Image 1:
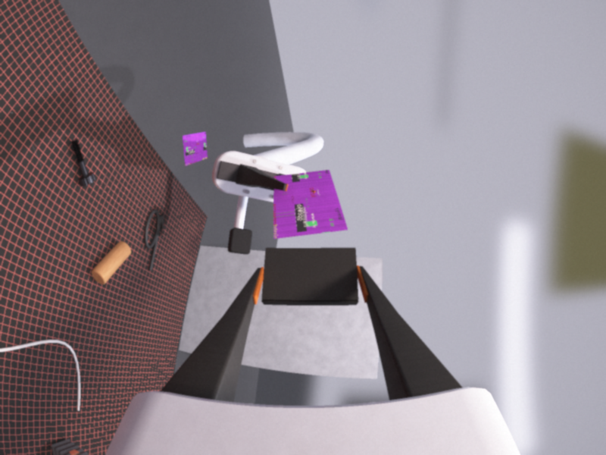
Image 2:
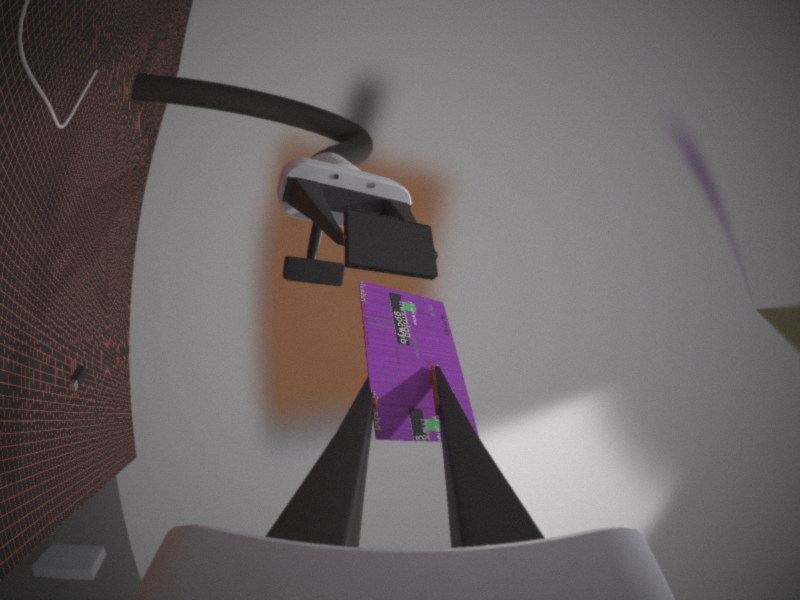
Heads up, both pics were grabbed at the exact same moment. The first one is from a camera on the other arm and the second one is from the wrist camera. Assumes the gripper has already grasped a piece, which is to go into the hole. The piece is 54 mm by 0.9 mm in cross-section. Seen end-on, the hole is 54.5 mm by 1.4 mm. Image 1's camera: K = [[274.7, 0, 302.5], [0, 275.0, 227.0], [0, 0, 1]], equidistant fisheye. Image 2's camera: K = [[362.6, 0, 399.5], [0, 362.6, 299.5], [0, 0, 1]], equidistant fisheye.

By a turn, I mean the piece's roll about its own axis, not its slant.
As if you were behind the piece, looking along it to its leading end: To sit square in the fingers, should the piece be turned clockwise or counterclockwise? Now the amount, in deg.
Counterclockwise, 30 degrees
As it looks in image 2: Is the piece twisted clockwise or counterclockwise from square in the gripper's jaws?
Clockwise
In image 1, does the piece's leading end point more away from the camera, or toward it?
Toward
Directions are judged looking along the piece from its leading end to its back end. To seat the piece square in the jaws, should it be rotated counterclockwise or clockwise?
Clockwise
